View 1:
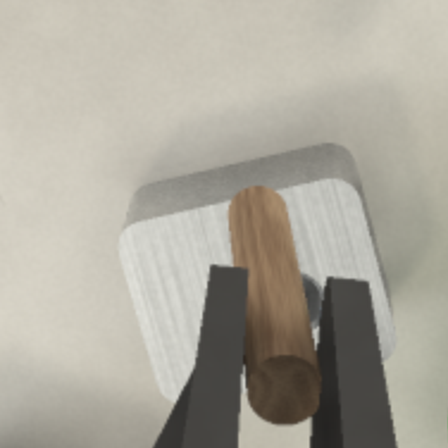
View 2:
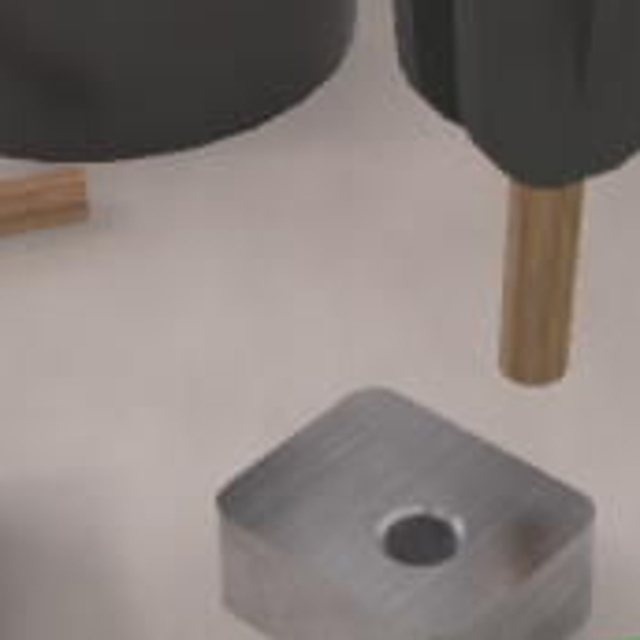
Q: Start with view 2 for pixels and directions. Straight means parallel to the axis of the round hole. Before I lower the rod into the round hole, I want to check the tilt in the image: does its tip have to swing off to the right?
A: Yes
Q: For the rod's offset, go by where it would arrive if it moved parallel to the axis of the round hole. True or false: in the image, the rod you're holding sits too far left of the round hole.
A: False
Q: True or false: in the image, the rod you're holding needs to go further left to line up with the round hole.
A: True
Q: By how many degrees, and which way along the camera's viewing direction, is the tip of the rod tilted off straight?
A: 5° away from the camera
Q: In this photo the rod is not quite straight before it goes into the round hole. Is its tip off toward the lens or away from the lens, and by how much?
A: Away from the lens, 5°
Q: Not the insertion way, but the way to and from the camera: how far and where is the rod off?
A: 14 mm too far from the camera
